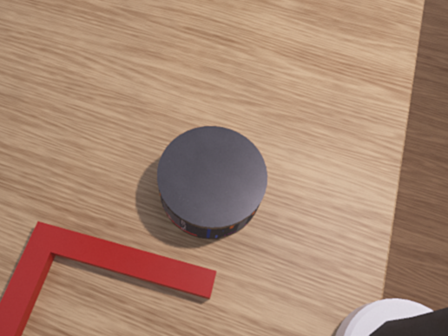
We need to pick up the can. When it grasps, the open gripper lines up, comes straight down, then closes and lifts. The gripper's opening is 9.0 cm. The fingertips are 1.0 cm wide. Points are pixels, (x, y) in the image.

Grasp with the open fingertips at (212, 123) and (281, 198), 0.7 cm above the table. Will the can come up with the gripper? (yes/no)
no
